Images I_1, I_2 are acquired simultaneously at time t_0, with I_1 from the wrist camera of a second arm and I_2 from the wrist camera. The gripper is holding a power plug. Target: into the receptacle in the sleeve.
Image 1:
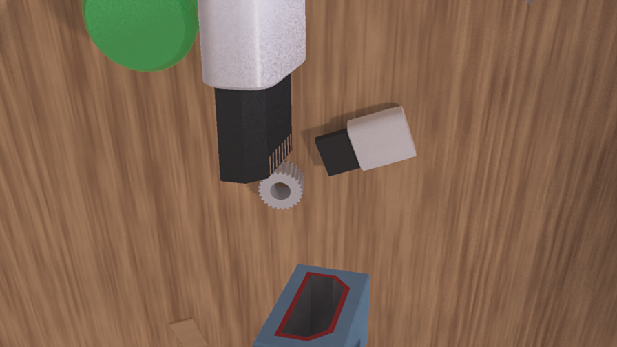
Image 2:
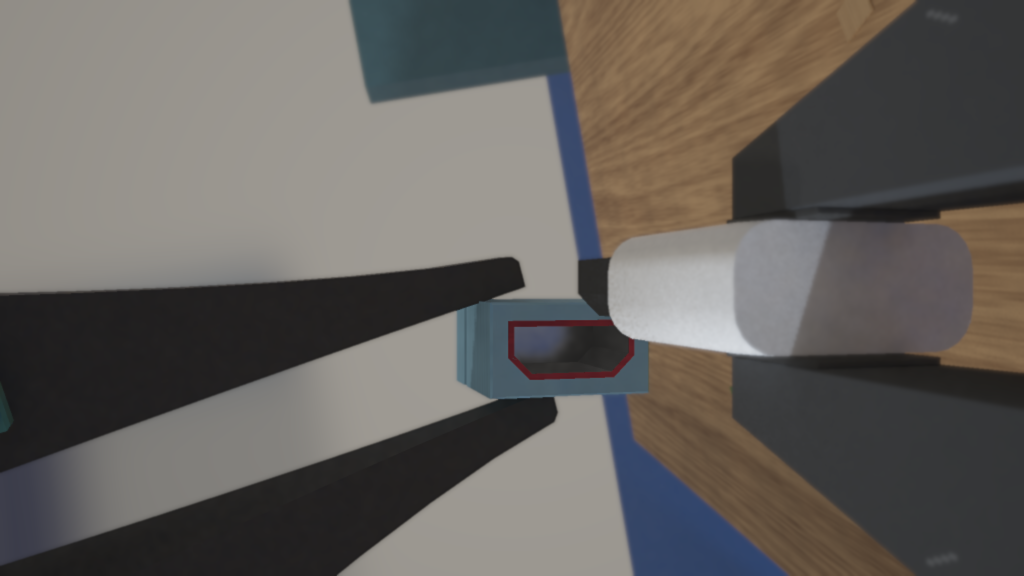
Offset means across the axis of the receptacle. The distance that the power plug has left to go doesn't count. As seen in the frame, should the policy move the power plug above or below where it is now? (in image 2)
Below
